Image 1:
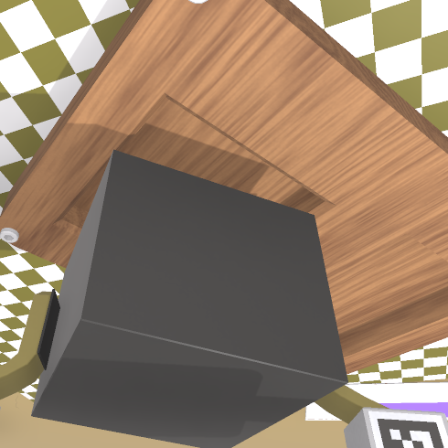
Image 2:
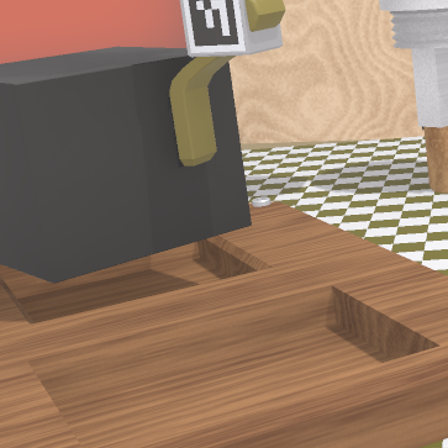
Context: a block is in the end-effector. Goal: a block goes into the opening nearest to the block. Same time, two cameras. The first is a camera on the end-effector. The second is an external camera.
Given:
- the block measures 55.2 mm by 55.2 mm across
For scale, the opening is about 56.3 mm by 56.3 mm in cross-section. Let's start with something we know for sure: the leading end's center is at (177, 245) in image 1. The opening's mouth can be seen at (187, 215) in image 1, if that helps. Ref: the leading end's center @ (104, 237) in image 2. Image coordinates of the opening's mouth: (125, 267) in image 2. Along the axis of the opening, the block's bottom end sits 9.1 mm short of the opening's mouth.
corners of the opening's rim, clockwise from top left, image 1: (166, 103), (326, 206), (200, 289), (60, 224)
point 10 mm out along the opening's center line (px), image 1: (186, 241)
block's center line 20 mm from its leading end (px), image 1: (174, 304)
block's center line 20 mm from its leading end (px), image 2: (91, 163)
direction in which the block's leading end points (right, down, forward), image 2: [0.08, 0.96, 0.28]
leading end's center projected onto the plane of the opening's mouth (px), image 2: (110, 270)
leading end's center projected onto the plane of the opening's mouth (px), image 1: (178, 222)
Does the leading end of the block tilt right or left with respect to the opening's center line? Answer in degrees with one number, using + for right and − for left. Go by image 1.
0
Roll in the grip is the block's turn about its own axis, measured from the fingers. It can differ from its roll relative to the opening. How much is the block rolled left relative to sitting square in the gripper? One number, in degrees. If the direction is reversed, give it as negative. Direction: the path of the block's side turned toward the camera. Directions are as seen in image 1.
-21
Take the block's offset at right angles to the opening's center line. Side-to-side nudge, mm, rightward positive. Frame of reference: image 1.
2.5 mm
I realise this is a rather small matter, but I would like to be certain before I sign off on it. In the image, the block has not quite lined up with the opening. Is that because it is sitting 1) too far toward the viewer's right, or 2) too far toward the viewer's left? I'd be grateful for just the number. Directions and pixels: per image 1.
2
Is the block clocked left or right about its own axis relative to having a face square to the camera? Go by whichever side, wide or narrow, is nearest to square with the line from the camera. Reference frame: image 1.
right
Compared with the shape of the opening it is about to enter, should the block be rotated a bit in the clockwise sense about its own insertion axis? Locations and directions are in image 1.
Yes
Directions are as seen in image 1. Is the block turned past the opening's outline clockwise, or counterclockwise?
counterclockwise
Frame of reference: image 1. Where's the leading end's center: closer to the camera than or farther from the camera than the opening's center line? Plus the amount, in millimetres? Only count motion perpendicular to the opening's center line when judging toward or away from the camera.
3.2 mm farther
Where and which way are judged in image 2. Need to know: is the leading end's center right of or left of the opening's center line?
left
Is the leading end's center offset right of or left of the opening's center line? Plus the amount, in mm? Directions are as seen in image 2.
4.0 mm left
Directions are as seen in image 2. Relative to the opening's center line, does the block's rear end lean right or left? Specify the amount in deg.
0°
